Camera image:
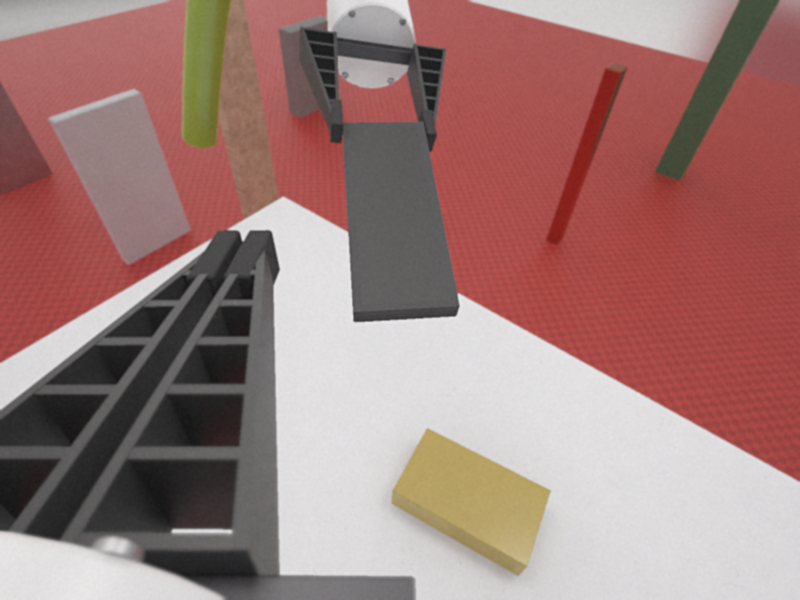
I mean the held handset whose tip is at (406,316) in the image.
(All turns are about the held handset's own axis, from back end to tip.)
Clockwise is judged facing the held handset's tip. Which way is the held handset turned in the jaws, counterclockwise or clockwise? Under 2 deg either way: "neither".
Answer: Counterclockwise
